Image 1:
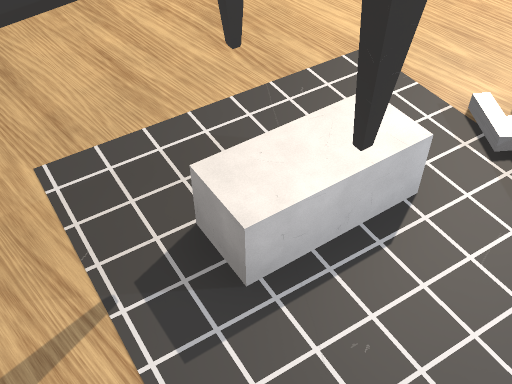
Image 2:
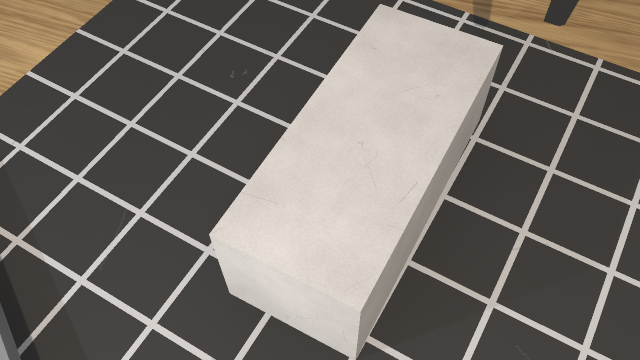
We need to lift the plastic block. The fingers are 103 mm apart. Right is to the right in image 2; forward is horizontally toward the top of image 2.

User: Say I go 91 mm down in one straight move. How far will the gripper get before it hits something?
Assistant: All the way
